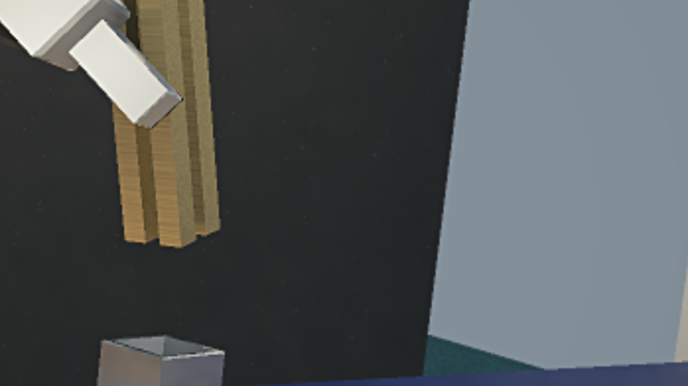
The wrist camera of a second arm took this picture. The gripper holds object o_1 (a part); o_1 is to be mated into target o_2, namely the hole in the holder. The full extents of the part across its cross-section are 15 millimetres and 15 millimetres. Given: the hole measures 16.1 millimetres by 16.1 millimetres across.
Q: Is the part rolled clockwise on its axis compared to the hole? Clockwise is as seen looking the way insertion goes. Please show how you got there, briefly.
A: Across its tip, its midline runs from (145, 231) to (201, 237)
Matched to the hole, that would run from (149, 229) to (197, 239)
So it's rolled about 10° anticlockwise
Final answer: No
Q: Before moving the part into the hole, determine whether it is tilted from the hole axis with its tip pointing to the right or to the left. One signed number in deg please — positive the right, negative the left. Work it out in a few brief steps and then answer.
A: Tip at (173, 234)
30 mm back along its center line: (161, 100)
If it were straight, that would be at (187, 99)
The difference has a component of 25.4 px to the left
At about 4.65 px/mm, that's 25.4 / 4.65 = 5.5 mm
Its top leans asin(5.5 / 30) = 11° that way, so its tip points to the right
Final answer: 11
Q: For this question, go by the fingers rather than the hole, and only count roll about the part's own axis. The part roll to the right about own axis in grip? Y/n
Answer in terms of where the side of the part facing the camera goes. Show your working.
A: Across its tip, its midline runs from (145, 231) to (201, 237)
Square in the fingers, that would run from (139, 235) to (206, 233)
So it's rolled about 25° to the left
Final answer: No
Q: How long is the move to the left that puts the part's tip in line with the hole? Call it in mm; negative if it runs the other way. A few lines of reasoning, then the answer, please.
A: Tip at (173, 234), hole at (163, 345)
Gap along the axis ≈ 25.3 mm
Pushed straight in, it lands at (160, 346)
Its miss has a component of 2.8 px to the left
Scale that way ≈ 4.5 px/mm
Offset = 2.8 / 4.5 = 0.6 mm
Final answer: -0.6
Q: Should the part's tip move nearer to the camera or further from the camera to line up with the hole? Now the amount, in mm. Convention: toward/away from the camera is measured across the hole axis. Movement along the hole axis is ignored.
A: Hard to tell from this view: probably between 1.0 mm nearer and 9.0 mm further. I'd look again from closer, or from another side.
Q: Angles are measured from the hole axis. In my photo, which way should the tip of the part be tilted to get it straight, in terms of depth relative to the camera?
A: Toward the camera
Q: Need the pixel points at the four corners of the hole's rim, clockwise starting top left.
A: (112, 340), (164, 336), (214, 350), (162, 355)
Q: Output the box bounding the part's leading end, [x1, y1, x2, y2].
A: [125, 222, 220, 247]
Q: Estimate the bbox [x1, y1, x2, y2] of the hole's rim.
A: [112, 336, 214, 355]
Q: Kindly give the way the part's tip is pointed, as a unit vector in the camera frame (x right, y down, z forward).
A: [0.05, 0.96, 0.27]
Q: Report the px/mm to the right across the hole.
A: 4.5
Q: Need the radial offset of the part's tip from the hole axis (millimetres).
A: 2.1 mm
